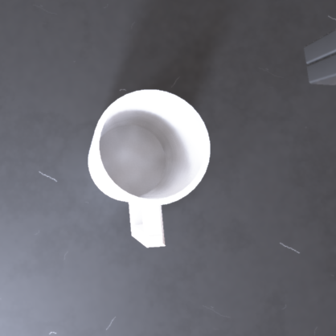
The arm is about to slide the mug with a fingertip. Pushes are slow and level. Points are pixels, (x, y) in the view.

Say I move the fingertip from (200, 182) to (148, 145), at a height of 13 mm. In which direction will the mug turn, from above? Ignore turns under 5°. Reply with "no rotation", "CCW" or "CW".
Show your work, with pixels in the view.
In the view, it goes mostly left.
The center of mass is at (136, 163). Projected to the push's height, it's at (131, 166).
The push's line passes above the center of mass.
Pushing left, above the center of mass, turns it counterclockwise.
Answer: CCW
